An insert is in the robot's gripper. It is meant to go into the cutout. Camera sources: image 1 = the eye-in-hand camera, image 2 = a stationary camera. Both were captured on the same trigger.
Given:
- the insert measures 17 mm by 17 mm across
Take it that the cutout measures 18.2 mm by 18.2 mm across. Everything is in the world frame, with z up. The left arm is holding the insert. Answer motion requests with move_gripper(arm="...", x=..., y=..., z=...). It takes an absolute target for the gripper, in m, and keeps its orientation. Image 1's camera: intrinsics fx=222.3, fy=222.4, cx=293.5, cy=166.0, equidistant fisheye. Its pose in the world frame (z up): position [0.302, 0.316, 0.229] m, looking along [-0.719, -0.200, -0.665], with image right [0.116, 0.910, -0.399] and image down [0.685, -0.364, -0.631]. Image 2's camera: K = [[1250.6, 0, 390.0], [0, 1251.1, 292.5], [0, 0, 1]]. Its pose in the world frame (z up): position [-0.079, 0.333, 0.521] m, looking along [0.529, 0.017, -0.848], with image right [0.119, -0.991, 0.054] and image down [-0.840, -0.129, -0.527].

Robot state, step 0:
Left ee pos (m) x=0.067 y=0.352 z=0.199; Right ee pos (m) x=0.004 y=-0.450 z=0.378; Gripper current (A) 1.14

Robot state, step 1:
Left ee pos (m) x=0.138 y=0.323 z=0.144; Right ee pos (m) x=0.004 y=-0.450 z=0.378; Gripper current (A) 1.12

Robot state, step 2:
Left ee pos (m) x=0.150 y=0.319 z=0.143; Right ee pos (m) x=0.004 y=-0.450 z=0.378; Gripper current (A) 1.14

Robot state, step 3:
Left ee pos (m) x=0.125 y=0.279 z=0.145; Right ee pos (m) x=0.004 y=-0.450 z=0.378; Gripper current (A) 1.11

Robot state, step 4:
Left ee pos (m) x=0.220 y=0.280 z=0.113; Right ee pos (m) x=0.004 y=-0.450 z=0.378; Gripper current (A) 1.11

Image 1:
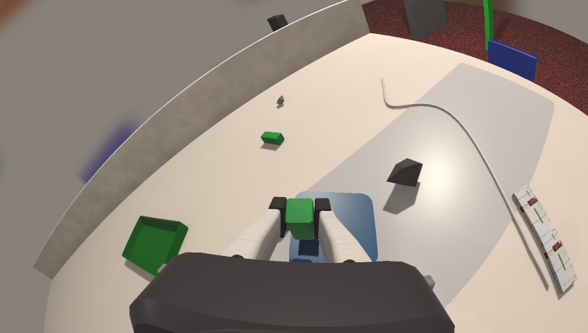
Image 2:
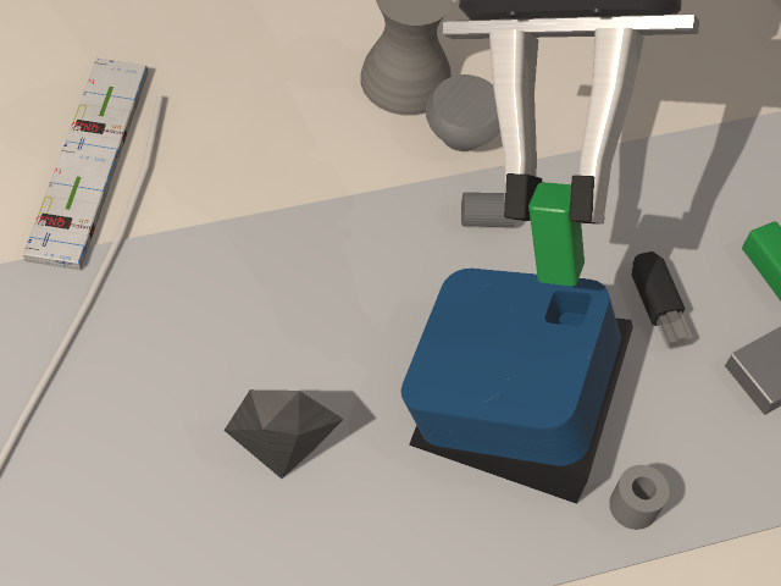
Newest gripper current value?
1.11 A

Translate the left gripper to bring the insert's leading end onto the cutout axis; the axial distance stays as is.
move_gripper(arm="left", x=0.224, y=0.283, z=0.111)
